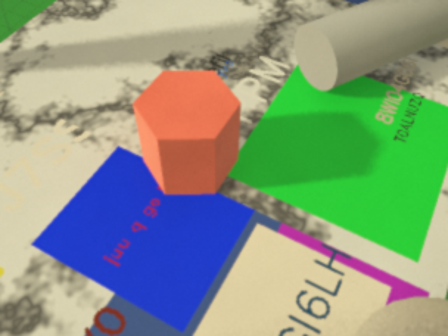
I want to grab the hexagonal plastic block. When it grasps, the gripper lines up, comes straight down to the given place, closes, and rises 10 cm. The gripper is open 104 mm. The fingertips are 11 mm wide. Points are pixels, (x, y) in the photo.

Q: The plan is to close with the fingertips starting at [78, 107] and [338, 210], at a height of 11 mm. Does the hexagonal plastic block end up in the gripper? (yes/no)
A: yes
